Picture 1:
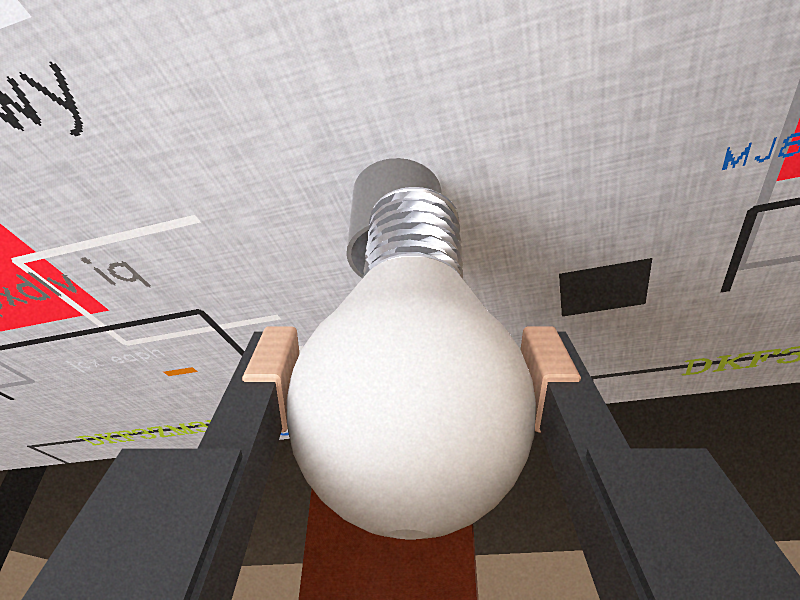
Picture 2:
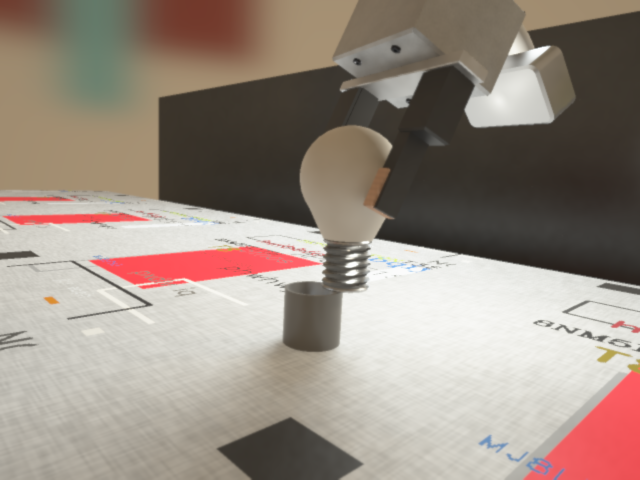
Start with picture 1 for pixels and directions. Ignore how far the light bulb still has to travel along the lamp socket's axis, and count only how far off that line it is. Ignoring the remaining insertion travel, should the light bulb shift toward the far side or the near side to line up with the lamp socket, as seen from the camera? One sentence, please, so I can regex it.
It should shift toward the far side.
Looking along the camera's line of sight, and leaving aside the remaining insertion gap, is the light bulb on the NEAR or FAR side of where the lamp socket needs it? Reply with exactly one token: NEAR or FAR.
NEAR
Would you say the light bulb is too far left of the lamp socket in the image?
No
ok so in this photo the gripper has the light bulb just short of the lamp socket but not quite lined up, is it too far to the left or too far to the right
too far to the right
